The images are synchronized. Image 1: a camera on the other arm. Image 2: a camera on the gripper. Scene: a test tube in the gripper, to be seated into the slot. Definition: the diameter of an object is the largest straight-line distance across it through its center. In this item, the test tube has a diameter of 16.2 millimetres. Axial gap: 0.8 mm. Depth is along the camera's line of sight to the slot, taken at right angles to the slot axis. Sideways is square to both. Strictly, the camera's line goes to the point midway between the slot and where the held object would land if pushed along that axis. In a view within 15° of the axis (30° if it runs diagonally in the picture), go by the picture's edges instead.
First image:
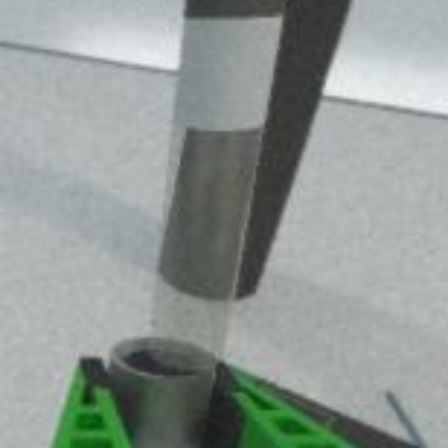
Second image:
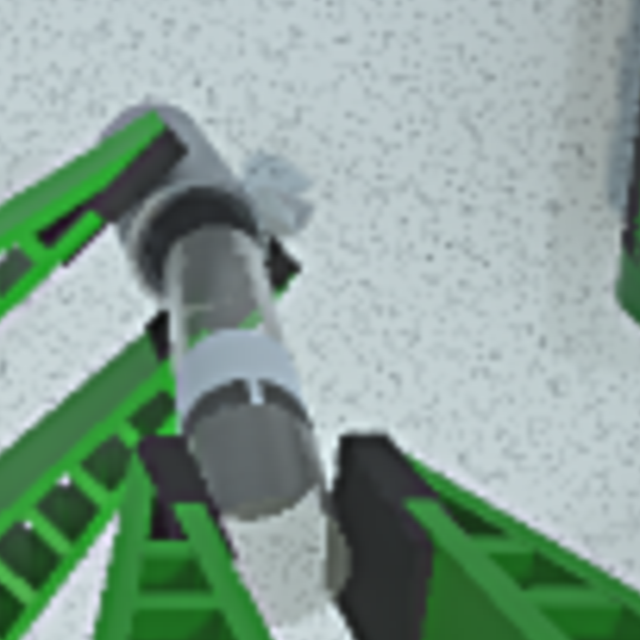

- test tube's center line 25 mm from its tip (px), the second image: (223, 321)
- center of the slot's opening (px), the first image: (162, 356)
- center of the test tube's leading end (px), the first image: (184, 355)
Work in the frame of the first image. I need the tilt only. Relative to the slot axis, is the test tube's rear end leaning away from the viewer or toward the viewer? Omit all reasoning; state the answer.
toward
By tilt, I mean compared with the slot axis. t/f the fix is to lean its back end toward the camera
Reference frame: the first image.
false
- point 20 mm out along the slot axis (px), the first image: (174, 271)
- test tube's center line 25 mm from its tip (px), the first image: (199, 248)
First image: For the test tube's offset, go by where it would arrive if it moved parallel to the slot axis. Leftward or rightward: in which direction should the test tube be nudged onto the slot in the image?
Leftward
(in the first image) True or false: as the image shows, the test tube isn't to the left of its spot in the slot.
True
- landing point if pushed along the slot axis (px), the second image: (212, 268)
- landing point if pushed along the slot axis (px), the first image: (184, 358)
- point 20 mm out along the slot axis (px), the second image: (215, 281)
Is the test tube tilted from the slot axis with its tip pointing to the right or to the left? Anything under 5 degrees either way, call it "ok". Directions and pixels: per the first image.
ok
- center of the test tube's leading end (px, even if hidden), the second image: (213, 270)
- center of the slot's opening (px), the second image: (197, 246)
